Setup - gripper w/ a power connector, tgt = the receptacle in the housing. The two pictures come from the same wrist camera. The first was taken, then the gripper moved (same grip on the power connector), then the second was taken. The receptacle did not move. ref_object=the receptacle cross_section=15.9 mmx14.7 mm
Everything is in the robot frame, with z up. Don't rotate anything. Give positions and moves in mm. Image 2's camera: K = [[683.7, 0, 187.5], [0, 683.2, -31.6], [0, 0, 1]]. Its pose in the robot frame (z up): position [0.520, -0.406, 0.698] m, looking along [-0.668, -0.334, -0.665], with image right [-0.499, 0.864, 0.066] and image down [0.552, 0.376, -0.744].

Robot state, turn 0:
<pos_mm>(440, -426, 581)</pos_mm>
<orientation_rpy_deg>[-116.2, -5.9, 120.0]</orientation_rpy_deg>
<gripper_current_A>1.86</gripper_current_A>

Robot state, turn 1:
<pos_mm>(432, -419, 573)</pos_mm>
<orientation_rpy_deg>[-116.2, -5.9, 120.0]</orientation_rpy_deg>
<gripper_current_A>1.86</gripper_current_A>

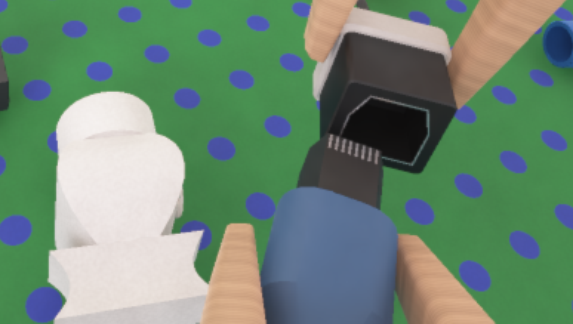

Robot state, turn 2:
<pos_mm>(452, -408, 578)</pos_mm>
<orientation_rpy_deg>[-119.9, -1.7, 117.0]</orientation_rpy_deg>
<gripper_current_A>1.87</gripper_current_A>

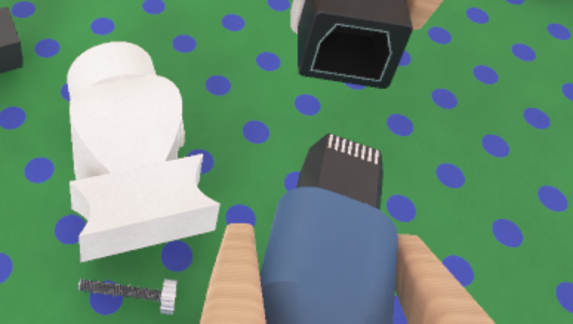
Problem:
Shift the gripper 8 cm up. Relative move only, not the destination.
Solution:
(0, 0, 80)
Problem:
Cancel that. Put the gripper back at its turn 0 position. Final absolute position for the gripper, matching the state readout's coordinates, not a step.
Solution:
(440, -426, 581)
